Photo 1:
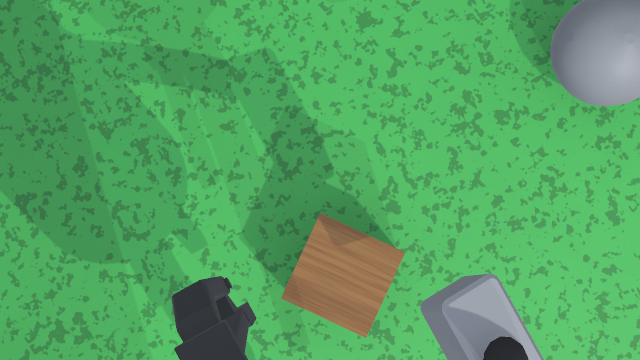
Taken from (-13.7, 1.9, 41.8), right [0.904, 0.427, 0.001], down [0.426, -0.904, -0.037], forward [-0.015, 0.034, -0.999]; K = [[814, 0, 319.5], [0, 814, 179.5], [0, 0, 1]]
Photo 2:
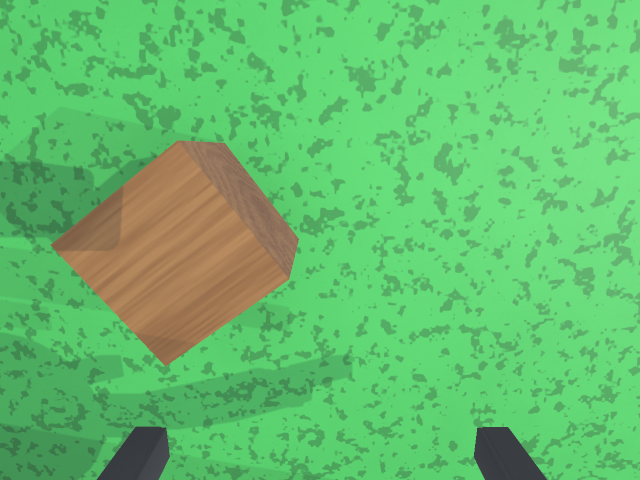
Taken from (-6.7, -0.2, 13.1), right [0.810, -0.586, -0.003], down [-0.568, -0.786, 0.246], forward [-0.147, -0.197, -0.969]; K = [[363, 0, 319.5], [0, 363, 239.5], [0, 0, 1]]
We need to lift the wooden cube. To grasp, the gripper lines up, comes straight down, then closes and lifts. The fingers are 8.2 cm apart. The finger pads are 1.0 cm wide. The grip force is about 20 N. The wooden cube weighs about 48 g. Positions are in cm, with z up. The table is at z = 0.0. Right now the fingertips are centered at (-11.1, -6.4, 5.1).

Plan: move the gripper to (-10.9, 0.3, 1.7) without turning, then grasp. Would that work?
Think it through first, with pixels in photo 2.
Open fingertips: (76, 215) and (332, 214)
Their height above the table: 1.7 cm
Way in: clear.
The fingers overlap it by 2.6 cm from their tips.
Width at the pads: 5.3 cm
Once gripped, the pads press on it about 15° from head-on.
Weight: about 48 g
Center of mass: (198, 241), 0.9 cm horizontally from the middle of where it's gripped
The pads can hold that.
Answer: Yes.

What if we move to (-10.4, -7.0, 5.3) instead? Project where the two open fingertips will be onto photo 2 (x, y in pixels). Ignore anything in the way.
(200, 449) and (513, 450)

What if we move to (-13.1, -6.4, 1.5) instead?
(168, 392) and (389, 392)

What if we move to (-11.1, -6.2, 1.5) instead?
(204, 360) and (431, 360)

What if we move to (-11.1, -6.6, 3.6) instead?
(192, 408) and (458, 408)

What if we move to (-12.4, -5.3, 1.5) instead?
(160, 360) and (387, 360)
